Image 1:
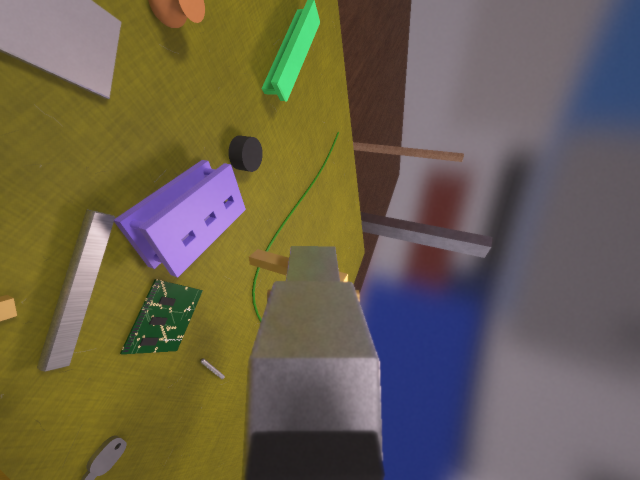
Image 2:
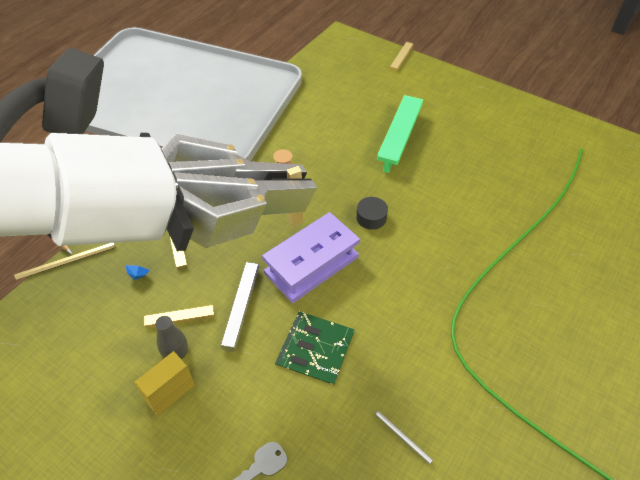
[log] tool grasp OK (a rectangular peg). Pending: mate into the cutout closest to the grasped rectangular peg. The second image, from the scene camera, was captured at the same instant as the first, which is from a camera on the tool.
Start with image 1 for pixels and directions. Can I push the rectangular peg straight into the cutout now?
Not yet. Roll the rectangular peg 14° counterclockwise, as seen from its rear end. Then push it straight in.
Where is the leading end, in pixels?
(253, 256)
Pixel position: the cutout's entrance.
(189, 238)
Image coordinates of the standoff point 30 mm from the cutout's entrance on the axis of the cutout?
(227, 249)
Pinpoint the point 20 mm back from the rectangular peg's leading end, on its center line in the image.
(285, 265)
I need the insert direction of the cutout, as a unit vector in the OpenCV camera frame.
[-0.91, -0.22, 0.35]
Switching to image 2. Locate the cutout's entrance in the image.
(297, 260)
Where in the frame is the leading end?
(296, 222)
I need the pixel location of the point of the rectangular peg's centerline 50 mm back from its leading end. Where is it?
(294, 174)
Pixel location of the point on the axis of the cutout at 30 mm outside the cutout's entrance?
(296, 237)
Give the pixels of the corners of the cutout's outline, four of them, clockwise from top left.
(290, 261), (299, 255), (304, 259), (295, 265)
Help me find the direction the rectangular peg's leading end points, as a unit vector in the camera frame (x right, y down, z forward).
[0.00, 0.62, 0.79]
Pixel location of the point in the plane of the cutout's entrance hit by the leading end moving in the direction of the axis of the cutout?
(297, 260)
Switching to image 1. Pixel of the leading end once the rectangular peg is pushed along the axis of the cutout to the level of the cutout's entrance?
(189, 238)
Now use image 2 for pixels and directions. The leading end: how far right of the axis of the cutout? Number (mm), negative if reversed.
0
